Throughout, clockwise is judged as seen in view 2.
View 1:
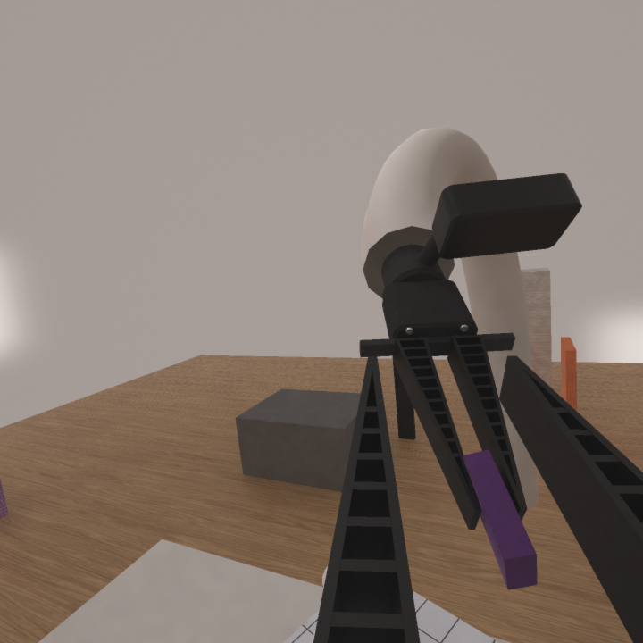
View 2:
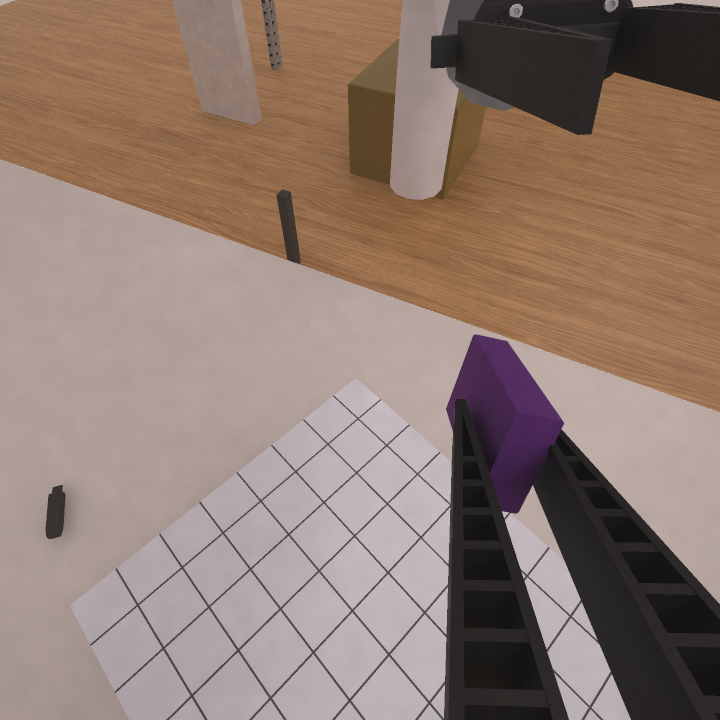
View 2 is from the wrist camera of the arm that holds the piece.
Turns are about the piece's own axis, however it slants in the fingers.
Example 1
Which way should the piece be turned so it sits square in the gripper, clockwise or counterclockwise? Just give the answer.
Counterclockwise

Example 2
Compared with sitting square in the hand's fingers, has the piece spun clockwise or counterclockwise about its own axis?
Clockwise
